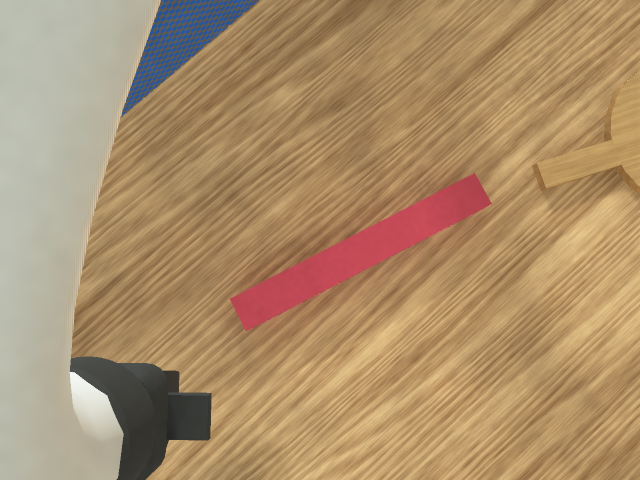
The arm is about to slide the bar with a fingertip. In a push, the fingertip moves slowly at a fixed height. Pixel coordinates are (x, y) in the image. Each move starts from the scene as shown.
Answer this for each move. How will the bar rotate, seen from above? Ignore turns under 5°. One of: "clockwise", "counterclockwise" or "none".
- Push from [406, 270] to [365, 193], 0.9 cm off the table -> counterclockwise
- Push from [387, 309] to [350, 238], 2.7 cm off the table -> clockwise
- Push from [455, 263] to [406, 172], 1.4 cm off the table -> counterclockwise
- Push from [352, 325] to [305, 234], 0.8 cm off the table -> clockwise
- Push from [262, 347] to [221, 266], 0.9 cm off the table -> clockwise
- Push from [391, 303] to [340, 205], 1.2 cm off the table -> counterclockwise
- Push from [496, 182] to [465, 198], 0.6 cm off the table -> none
